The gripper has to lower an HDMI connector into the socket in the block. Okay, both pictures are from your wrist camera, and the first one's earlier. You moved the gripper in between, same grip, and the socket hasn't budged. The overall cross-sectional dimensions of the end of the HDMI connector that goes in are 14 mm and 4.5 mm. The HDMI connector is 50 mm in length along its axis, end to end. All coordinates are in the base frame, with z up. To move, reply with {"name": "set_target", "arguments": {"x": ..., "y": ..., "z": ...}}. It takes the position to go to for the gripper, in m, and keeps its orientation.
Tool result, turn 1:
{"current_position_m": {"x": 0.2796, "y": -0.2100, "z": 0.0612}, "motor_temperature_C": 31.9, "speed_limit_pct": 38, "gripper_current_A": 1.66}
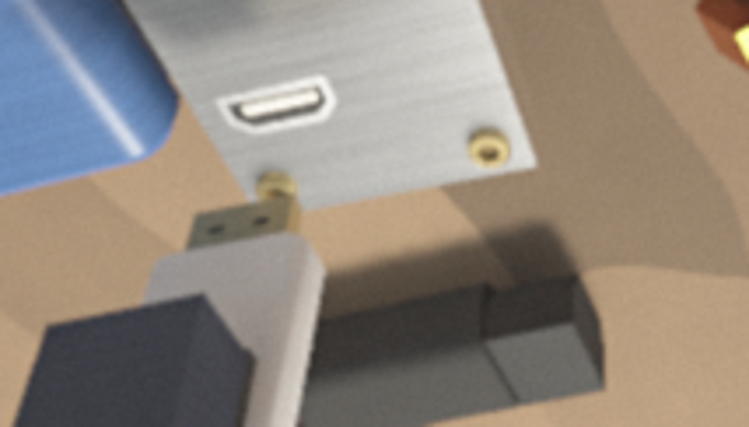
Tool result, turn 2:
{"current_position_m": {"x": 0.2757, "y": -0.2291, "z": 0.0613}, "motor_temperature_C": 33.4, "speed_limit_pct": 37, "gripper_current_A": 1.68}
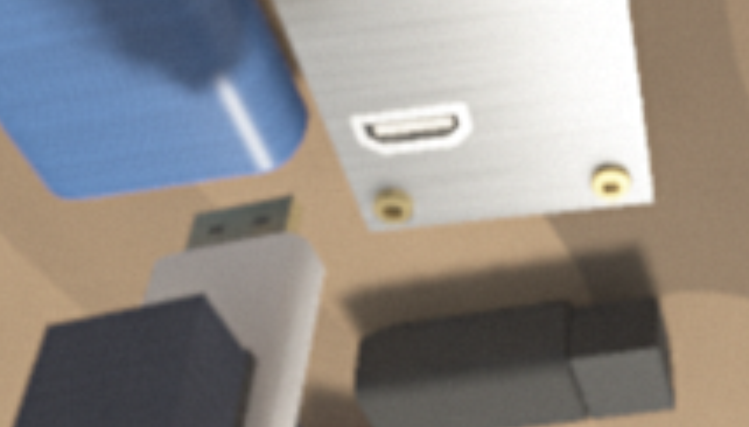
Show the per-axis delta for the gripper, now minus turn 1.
{"x": -0.0039, "y": -0.0191, "z": 0.0001}
